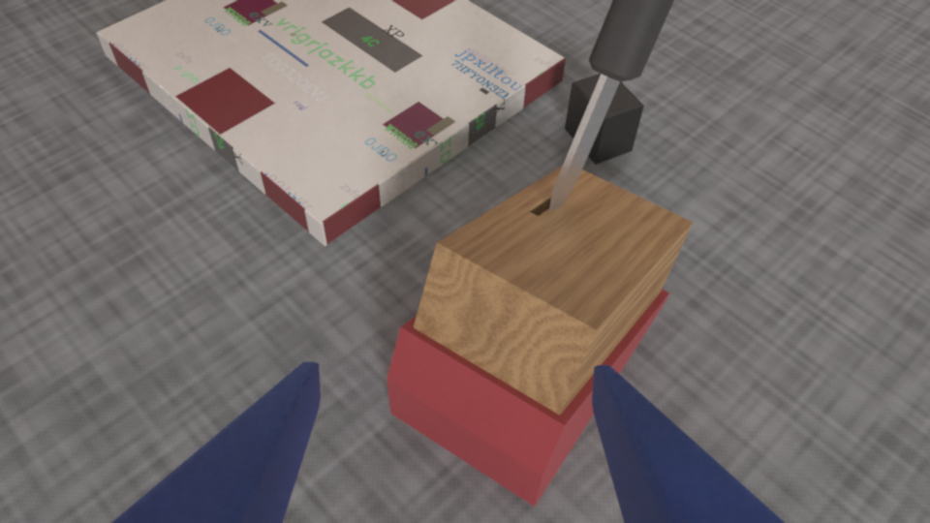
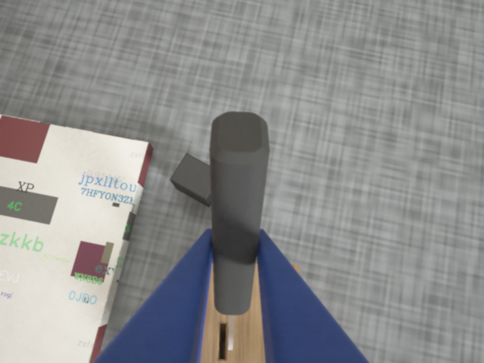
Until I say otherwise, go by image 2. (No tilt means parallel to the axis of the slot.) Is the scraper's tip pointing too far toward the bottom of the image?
Yes

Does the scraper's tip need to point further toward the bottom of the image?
No

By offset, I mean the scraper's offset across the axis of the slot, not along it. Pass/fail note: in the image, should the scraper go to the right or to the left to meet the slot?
To the left

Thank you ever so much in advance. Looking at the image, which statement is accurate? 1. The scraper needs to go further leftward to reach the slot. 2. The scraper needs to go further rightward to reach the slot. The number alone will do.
1
